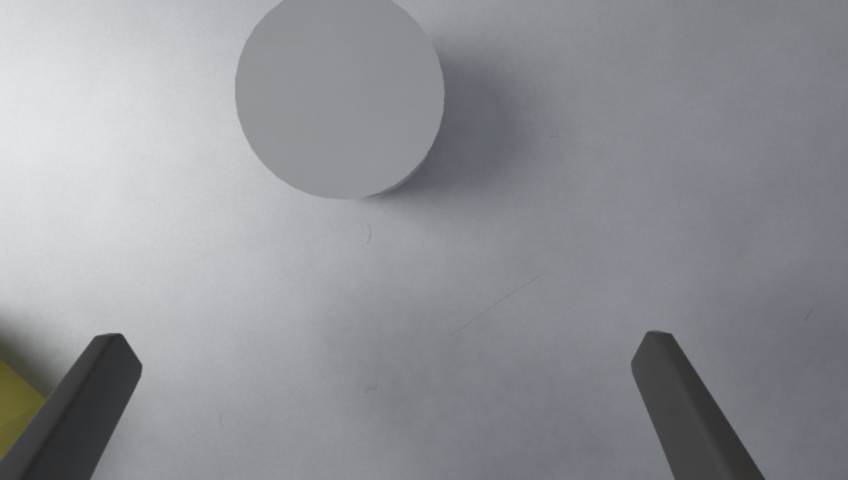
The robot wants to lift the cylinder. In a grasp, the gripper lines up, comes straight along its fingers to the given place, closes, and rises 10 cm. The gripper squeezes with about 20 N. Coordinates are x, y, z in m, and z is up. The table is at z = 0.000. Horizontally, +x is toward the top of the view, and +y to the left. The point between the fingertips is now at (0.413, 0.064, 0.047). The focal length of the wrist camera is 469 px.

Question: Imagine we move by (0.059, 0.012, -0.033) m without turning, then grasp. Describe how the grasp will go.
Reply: It's held firmly, and lifts cleanly.
